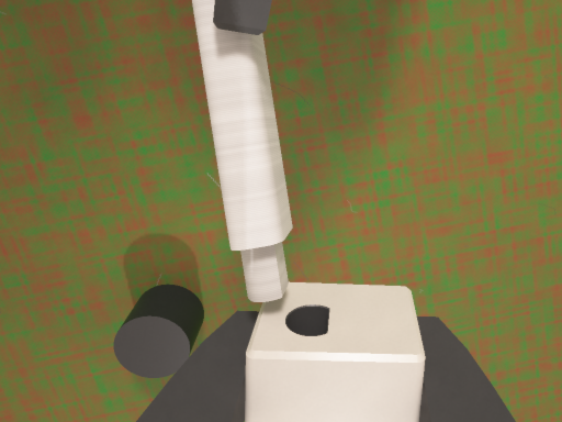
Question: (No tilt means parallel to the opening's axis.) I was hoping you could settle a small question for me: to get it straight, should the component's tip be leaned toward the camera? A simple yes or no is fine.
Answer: No

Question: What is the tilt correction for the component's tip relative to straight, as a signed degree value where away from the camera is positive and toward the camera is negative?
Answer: +13°

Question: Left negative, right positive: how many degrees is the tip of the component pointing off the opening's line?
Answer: 11°

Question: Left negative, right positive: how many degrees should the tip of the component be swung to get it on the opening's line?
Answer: -11°

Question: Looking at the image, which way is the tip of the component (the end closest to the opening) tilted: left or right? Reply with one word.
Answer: right

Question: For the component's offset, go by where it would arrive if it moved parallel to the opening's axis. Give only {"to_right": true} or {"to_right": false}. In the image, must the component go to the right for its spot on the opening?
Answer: {"to_right": true}

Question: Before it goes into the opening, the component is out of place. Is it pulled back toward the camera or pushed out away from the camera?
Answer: Pushed out

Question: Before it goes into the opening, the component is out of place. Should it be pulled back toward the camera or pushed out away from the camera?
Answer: Pulled back

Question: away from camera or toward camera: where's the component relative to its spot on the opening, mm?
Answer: away from camera, 3.2 mm
